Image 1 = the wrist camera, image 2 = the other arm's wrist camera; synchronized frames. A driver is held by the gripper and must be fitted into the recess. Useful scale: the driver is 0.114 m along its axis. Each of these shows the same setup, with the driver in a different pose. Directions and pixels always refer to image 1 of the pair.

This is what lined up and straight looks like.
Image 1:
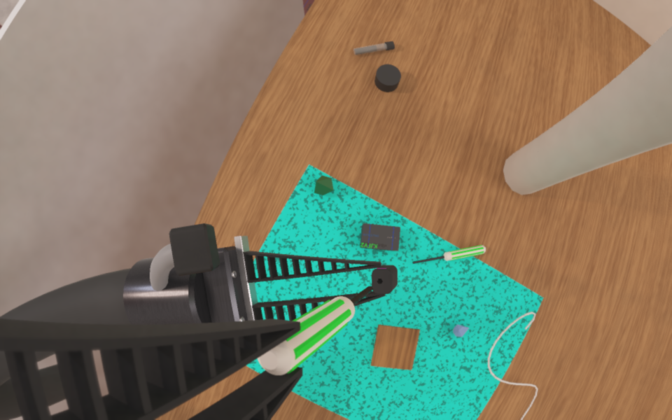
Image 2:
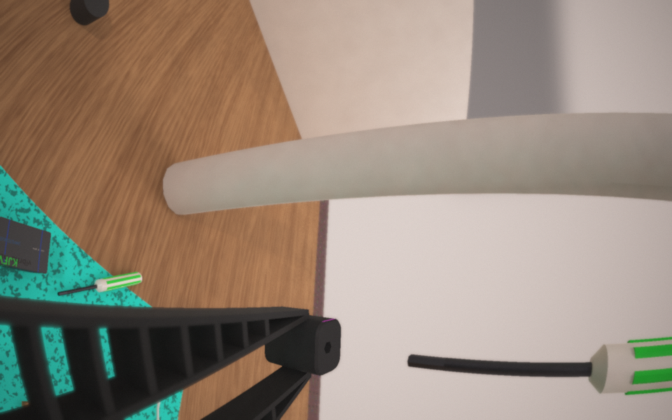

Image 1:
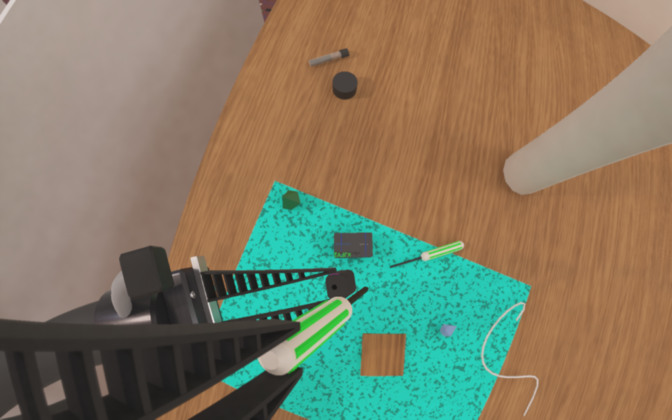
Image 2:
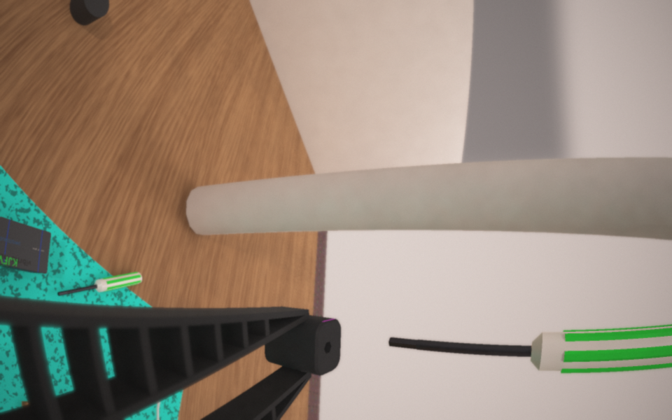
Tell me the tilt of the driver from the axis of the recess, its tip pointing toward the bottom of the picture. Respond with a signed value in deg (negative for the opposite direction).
0.0
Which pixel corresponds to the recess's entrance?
(334, 287)
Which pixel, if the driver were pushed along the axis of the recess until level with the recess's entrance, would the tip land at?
(370, 285)
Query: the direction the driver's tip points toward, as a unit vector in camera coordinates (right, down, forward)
[0.32, 0.03, 0.95]
